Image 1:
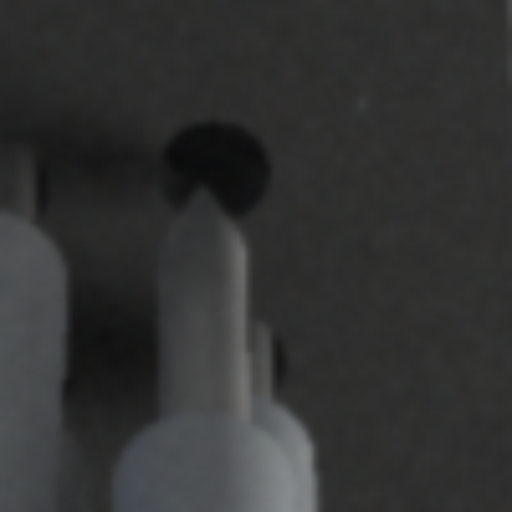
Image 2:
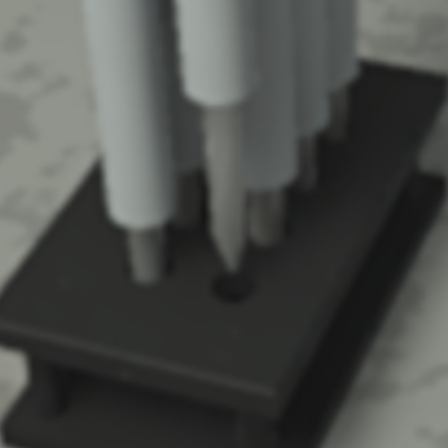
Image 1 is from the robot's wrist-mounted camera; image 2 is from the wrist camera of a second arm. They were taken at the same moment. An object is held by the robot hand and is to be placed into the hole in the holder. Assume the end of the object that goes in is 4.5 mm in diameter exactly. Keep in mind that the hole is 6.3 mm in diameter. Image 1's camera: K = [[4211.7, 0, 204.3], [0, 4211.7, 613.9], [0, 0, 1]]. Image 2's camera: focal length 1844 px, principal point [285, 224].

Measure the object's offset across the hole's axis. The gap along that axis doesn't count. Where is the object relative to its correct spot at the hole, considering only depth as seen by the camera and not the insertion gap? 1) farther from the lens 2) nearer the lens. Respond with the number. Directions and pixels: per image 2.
1
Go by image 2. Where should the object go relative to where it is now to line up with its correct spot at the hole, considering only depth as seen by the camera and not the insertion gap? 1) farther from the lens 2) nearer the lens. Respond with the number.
2
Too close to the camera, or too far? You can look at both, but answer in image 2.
Too far.
